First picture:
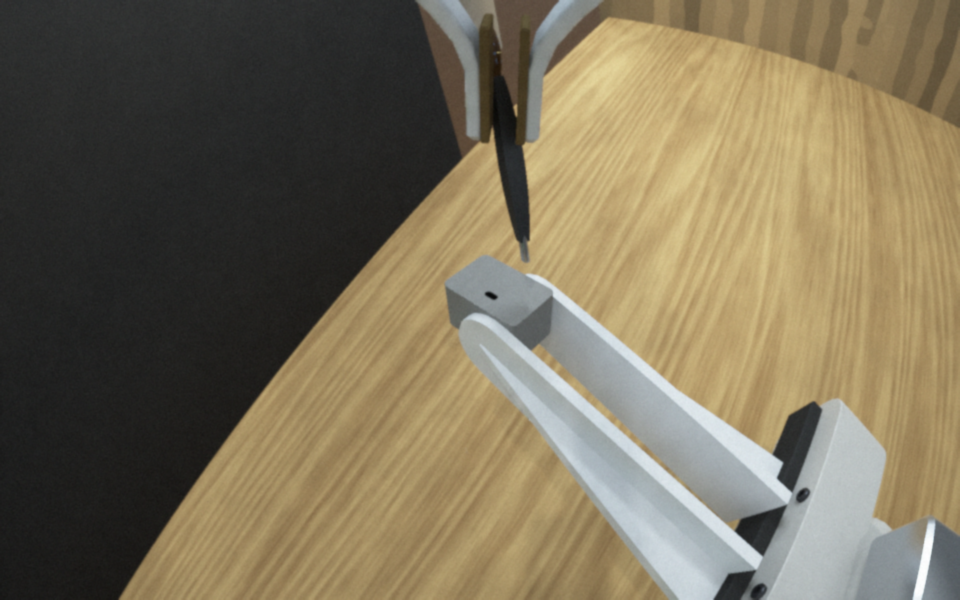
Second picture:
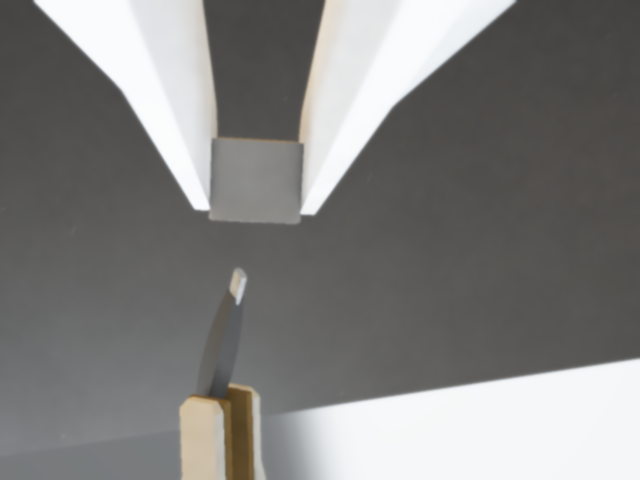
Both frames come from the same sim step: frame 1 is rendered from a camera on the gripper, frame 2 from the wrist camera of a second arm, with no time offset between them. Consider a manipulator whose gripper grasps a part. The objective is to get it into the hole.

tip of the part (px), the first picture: [525, 260]
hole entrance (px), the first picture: [491, 295]
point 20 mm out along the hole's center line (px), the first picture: [488, 236]
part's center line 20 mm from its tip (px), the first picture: [514, 184]
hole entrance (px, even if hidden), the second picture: [272, 214]
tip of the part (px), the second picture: [240, 273]
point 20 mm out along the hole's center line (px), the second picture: [268, 301]
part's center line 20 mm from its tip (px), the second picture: [222, 345]
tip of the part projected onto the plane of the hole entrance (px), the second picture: [242, 217]
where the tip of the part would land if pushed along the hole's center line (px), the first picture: [525, 294]
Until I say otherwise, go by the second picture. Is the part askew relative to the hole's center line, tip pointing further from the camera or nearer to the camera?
nearer
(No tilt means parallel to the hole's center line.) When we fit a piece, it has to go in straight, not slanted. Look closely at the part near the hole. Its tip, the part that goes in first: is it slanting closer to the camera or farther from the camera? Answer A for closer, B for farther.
A
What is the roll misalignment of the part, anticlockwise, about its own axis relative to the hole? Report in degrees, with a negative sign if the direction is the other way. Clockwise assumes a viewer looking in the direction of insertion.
-29
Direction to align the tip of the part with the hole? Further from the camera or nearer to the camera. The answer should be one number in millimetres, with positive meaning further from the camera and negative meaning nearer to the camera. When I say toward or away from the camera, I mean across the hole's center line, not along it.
7.0
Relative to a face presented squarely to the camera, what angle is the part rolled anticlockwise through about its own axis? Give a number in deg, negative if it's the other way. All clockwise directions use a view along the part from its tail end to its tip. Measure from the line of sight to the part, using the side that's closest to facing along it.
-33
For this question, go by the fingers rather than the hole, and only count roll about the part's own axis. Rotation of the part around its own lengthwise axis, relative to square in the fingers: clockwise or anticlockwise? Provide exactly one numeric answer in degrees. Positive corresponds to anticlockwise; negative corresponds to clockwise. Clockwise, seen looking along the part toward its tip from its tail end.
20
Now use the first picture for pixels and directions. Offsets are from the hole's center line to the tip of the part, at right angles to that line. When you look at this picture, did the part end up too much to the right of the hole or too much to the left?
right
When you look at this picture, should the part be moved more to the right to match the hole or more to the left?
left
